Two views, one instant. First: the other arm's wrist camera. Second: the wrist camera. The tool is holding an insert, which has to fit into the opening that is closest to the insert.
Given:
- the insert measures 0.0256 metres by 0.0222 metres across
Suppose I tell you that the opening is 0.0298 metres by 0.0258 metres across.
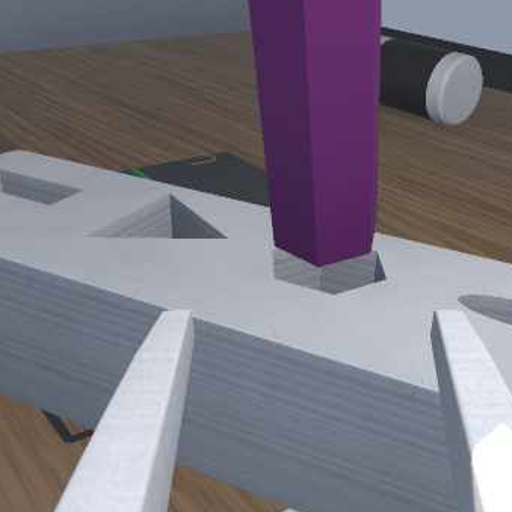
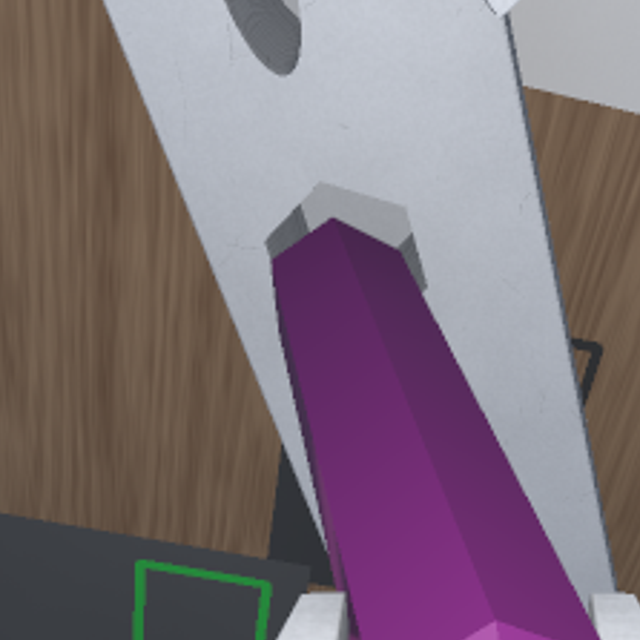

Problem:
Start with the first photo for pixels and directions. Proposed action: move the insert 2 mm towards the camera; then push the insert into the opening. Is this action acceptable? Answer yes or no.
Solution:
No. Swing the insert's rear end 4.6° right and 12.4° away from the camera, pivoting on its leading end. Roll it 13.5° counterclockwise, as seen from its rear end. Then make that move, and slide it straight in.
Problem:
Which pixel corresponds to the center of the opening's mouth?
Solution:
(327, 264)
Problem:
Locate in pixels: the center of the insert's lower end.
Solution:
(326, 236)
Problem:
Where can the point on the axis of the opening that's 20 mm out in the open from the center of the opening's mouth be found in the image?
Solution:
(333, 182)
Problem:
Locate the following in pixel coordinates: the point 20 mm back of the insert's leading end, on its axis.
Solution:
(323, 160)
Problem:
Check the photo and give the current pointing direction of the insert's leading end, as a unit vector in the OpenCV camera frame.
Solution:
[0.05, 0.70, 0.71]
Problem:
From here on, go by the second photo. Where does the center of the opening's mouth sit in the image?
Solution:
(347, 264)
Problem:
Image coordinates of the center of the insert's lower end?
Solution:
(337, 289)
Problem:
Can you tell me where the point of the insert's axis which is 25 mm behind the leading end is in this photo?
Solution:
(357, 346)
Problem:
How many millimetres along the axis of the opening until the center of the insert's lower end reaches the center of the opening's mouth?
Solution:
6 mm
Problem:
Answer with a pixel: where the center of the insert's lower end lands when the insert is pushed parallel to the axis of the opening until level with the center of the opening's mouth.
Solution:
(340, 275)
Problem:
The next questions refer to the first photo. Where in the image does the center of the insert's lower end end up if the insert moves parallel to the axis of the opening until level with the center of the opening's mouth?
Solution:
(325, 260)
